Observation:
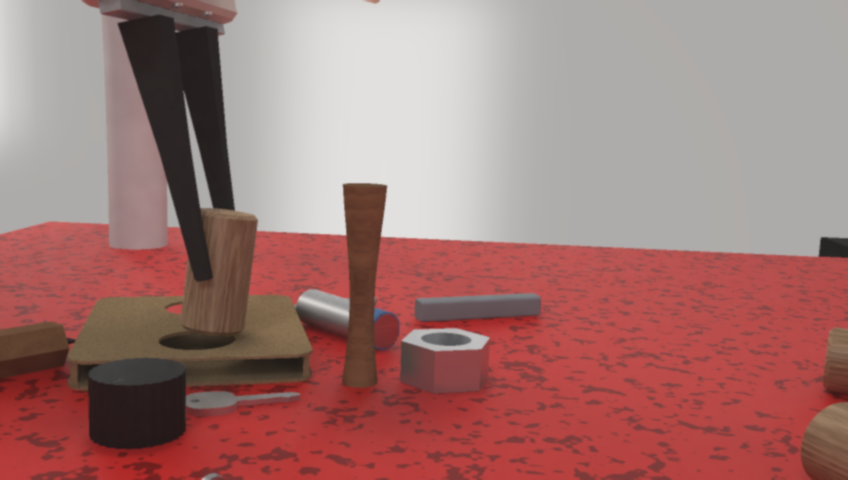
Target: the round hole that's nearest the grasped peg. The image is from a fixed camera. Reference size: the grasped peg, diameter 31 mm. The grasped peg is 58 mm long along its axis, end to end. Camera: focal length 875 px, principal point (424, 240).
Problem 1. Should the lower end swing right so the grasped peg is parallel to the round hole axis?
Yes
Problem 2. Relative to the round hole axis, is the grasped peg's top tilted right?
Yes
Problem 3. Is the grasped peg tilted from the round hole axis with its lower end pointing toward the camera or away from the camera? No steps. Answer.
Toward
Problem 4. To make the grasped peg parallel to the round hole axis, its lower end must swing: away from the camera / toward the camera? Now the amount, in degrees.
2° away
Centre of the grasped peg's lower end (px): (212, 329)
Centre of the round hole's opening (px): (197, 339)
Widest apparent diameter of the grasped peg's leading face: 56 px
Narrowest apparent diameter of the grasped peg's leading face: 11 px
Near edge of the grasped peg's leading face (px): (212, 335)
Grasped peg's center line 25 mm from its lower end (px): (218, 279)
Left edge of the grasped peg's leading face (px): (183, 326)
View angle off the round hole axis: 75°
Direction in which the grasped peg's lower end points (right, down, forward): [-0.14, 0.99, 0.08]
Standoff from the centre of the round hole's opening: 4.4 mm
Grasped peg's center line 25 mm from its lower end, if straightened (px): (212, 279)
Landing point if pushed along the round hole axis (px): (212, 337)
